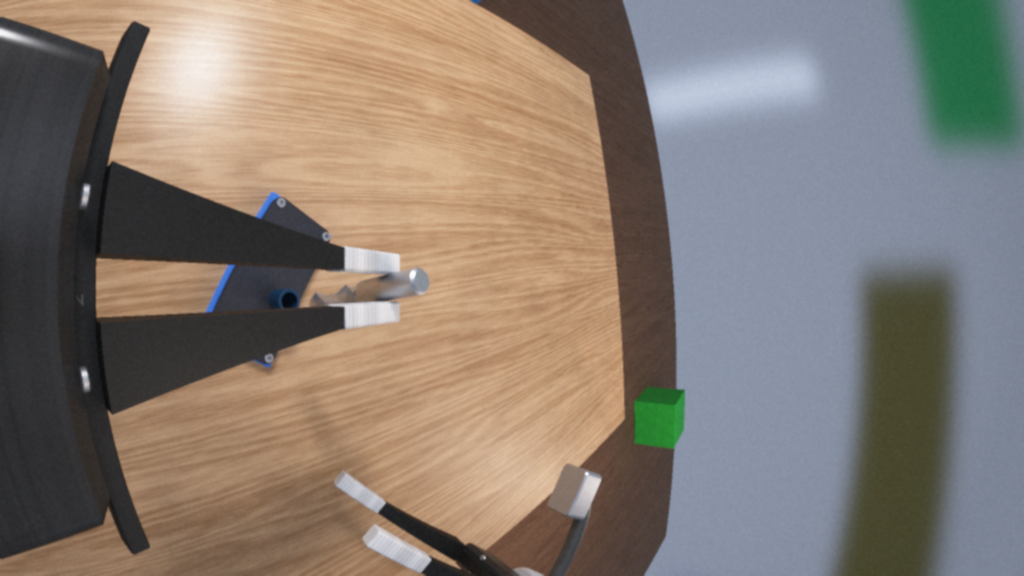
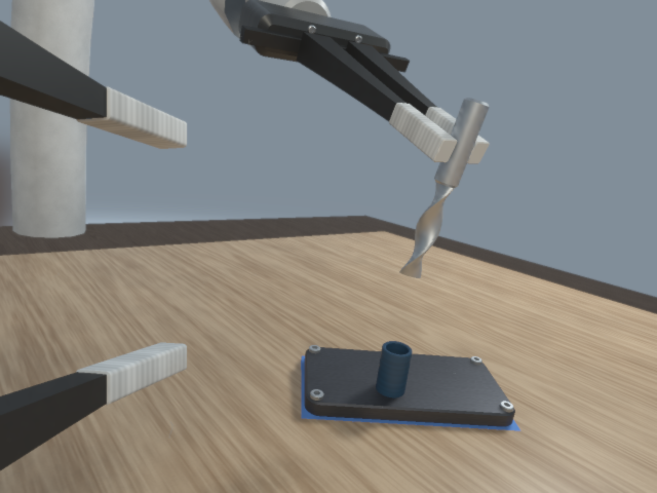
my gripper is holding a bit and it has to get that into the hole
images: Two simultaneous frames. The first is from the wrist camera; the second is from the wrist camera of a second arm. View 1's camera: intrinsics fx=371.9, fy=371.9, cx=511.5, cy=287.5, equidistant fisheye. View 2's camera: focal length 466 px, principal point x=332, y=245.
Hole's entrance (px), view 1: x=289, y=301
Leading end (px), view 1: x=313, y=303
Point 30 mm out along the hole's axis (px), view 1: x=306, y=302
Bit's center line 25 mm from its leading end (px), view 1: x=337, y=298
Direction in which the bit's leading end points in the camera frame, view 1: [-0.87, 0.13, 0.47]
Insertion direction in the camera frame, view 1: [-0.81, 0.00, 0.58]
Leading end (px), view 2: x=410, y=275
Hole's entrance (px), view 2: x=397, y=348
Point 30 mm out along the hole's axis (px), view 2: x=406, y=295
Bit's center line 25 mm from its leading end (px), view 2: x=428, y=228
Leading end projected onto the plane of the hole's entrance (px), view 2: x=397, y=348
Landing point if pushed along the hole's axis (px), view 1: x=289, y=301

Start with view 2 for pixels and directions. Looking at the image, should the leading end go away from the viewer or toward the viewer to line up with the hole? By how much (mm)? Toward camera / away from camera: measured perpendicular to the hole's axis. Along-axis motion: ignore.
0.1 mm toward

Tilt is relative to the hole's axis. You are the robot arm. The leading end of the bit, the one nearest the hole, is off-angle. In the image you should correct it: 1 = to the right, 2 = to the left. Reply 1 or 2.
1

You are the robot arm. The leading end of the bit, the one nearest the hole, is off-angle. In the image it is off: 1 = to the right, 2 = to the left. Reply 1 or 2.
2
